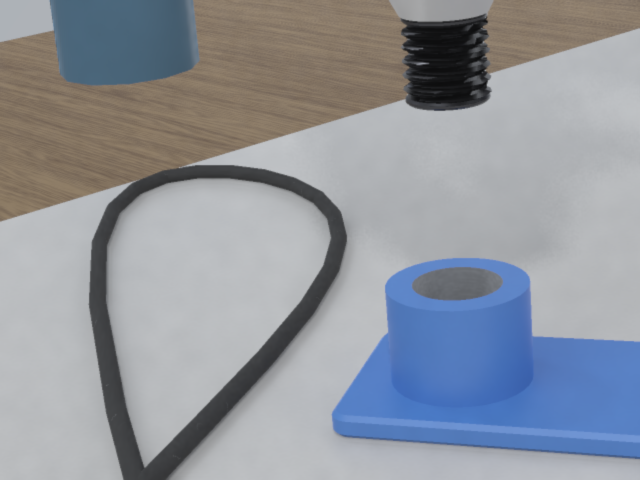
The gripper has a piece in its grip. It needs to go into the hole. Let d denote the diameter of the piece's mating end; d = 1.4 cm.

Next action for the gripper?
It's lined up and straight, so slide it straight in.

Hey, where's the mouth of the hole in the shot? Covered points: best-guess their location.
[457, 283]

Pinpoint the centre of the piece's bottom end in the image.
[448, 100]

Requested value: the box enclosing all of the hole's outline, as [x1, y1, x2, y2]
[412, 266, 502, 300]

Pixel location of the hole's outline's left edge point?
[411, 285]

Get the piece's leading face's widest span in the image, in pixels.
85 px

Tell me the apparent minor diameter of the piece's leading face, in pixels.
21 px

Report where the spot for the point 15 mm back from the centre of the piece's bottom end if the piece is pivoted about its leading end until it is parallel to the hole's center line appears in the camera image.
[442, 6]

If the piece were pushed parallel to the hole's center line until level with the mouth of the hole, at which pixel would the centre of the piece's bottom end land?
[457, 283]

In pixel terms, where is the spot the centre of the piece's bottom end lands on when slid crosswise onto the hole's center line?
[447, 100]
